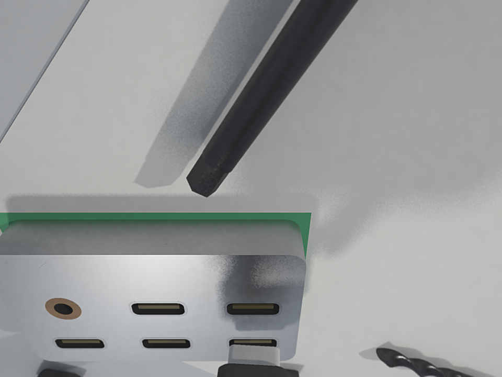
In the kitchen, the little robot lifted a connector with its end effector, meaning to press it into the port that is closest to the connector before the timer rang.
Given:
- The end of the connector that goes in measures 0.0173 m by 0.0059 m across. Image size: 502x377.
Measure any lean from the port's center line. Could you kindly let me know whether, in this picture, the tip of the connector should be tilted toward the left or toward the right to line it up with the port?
The tip should be tilted toward the left.

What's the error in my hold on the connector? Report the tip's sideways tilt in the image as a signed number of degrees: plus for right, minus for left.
3°

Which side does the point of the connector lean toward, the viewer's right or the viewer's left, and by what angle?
The viewer's right, 3°

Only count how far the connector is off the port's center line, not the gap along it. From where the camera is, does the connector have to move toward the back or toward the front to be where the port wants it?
back

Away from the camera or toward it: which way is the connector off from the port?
toward
